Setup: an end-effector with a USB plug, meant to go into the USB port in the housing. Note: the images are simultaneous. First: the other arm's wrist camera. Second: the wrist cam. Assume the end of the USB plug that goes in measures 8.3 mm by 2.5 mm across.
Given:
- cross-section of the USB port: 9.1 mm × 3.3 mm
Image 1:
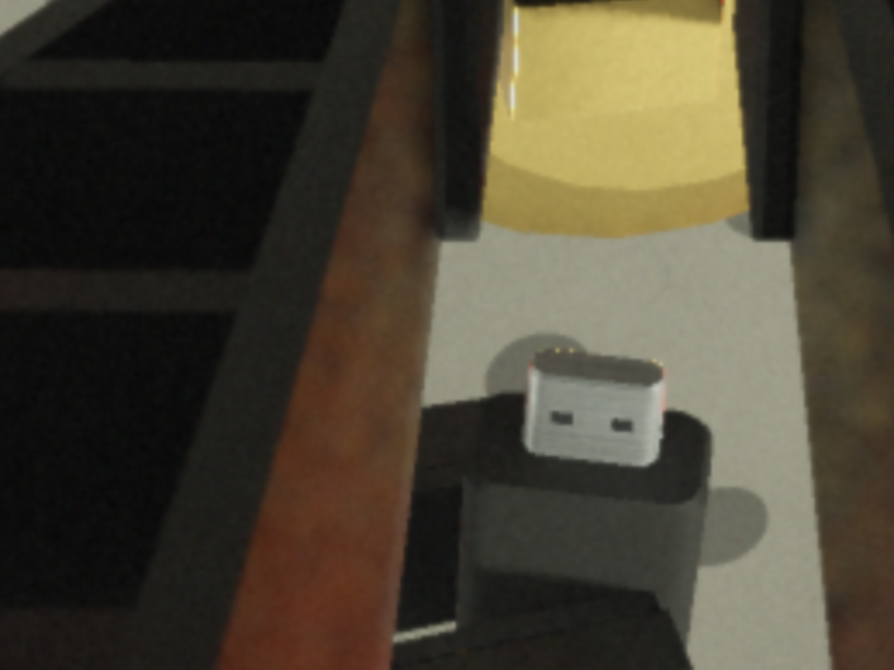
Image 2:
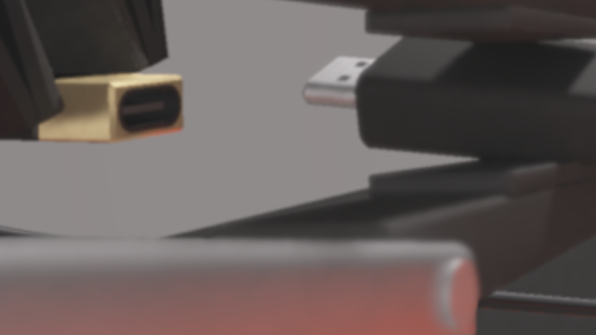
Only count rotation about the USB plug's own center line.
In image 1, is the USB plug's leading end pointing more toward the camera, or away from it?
toward

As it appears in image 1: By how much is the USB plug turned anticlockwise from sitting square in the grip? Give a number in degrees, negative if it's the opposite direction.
-23

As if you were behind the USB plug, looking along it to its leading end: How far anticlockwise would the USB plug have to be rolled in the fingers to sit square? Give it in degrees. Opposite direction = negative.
-23

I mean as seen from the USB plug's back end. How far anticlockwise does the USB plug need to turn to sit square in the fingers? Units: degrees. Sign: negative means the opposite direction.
-23
